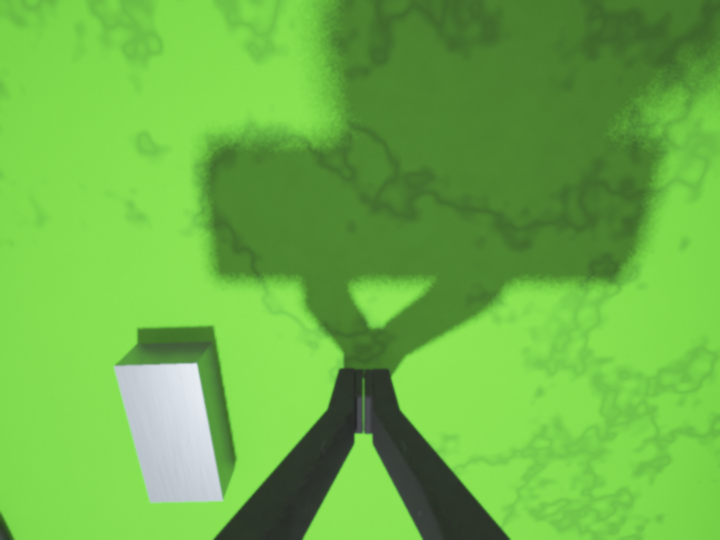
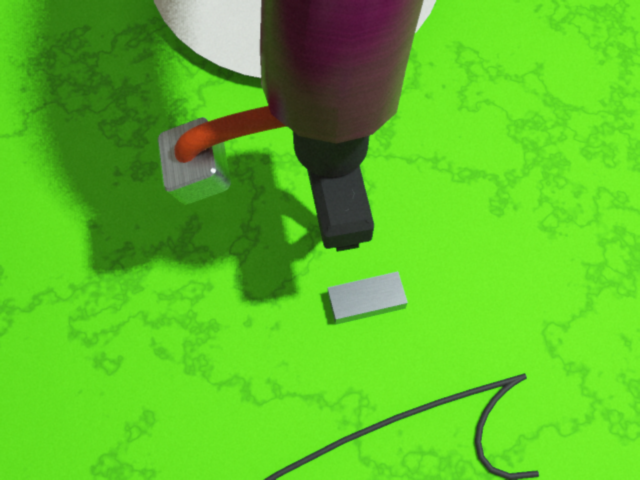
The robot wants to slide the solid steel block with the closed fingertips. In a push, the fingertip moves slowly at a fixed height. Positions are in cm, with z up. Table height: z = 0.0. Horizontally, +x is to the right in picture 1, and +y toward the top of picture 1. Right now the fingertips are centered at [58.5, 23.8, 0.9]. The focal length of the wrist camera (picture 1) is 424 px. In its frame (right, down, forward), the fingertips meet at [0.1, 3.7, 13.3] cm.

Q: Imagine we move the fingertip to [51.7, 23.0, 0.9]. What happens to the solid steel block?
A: It slides, and turns counterclockwise by about 40° (seen from above).
